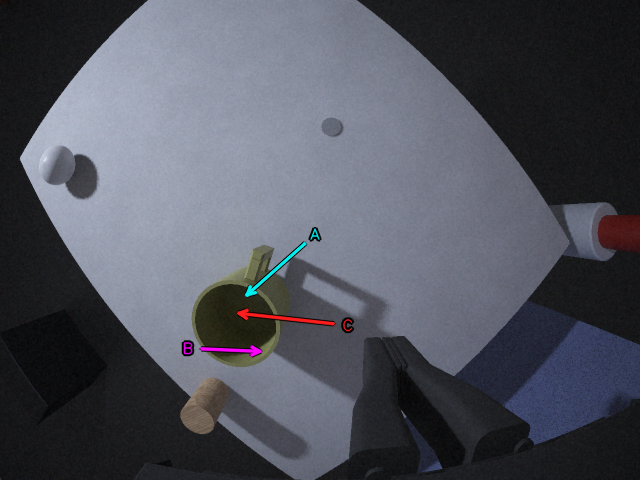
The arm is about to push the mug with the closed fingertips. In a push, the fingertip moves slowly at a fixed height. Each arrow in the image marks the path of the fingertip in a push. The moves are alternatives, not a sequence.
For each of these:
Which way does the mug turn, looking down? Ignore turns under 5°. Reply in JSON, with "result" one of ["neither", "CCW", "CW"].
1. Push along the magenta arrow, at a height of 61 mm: {"result": "CCW"}
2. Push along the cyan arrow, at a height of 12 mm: {"result": "CCW"}
